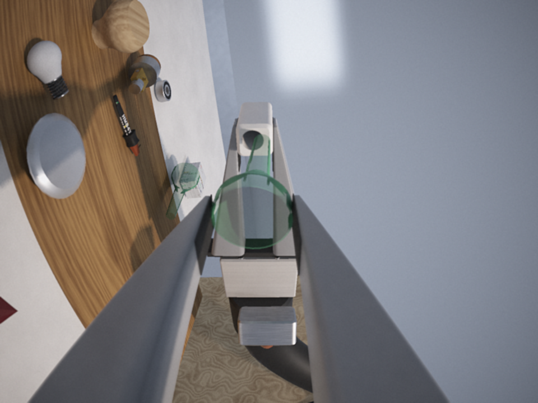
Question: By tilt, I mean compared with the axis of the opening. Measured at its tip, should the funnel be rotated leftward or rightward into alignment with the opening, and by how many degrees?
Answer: Leftward, 3°
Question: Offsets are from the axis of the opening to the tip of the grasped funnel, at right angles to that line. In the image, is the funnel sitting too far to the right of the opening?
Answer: Yes
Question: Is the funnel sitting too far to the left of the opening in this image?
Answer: No
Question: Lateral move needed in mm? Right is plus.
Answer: -6.7 mm
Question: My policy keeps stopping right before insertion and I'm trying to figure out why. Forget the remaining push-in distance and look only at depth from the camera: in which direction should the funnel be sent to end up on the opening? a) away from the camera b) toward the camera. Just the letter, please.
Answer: a
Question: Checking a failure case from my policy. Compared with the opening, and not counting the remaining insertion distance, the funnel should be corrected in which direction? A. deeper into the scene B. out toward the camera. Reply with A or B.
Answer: A
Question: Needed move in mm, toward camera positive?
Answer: -1.3 mm
